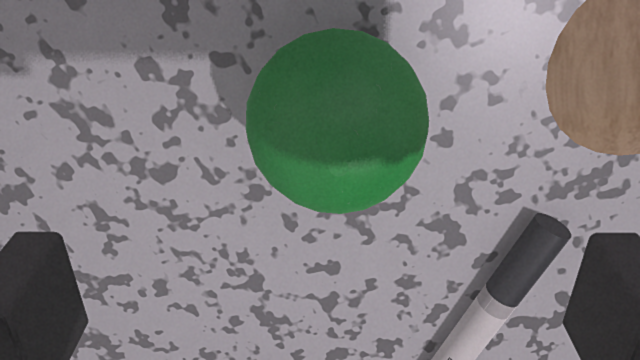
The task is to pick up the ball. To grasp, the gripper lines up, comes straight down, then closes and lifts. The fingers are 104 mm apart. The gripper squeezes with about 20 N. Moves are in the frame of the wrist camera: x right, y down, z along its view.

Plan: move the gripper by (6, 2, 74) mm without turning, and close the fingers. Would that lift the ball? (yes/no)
no

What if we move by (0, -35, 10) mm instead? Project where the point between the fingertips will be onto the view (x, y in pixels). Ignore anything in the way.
(324, 118)

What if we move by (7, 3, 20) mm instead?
(352, 278)
